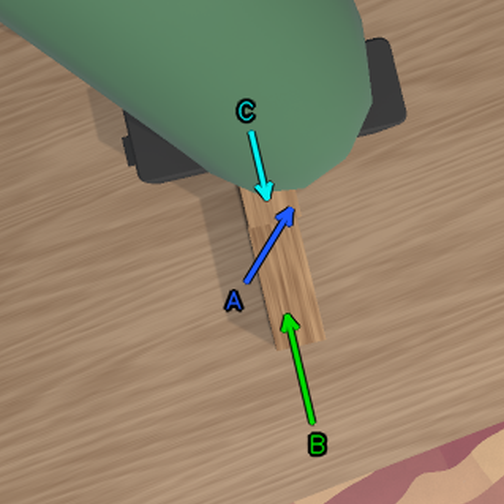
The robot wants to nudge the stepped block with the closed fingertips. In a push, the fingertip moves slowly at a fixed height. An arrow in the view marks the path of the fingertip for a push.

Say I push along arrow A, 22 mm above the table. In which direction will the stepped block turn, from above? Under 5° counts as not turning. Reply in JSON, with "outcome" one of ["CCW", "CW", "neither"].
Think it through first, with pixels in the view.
The push goes from [246, 281] to [290, 210].
In the view, it goes mostly up.
The center of mass is at [275, 233].
The push's line passes through the center of mass.
Pushing up, through the center of mass, slides it with almost no turn.
Answer: {"outcome": "neither"}
